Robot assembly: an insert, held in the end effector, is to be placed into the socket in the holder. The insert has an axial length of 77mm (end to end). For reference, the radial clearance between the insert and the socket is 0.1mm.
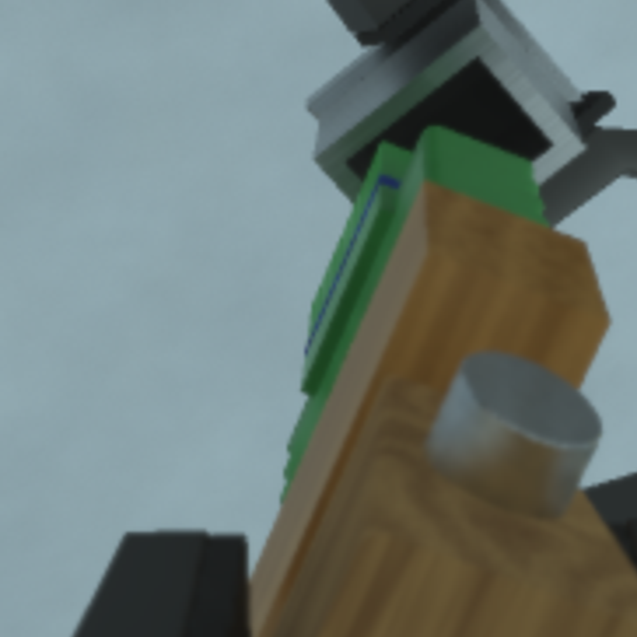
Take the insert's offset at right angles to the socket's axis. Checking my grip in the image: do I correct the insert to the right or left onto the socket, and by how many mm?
Right, 5.3 mm
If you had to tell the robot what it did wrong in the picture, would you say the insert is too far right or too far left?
I'd say it's too far left.
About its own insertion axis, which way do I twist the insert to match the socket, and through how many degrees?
Clockwise, through 28 degrees.
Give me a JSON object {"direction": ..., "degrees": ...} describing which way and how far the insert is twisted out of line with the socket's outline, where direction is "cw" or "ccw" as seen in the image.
{"direction": "ccw", "degrees": 28}
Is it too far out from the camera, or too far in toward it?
Too far out from the camera, 4.6 mm.
